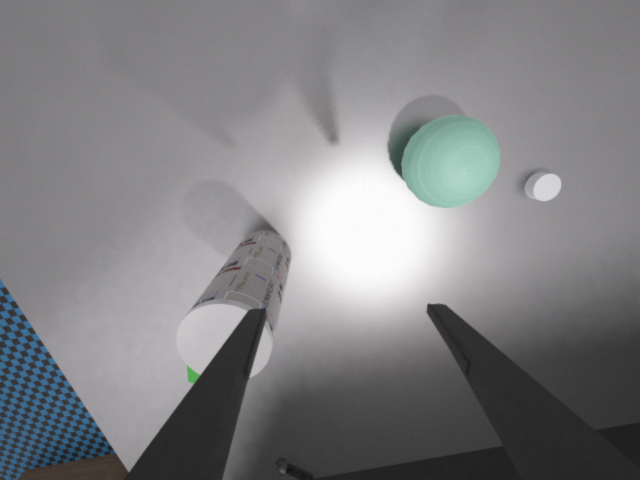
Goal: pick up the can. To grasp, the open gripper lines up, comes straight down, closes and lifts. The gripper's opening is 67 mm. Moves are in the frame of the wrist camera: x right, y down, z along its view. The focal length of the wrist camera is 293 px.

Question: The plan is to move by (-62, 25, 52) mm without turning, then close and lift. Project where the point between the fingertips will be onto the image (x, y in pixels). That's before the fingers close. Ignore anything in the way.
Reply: (233, 331)

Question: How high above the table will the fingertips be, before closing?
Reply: 123 mm

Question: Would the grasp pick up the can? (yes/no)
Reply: yes
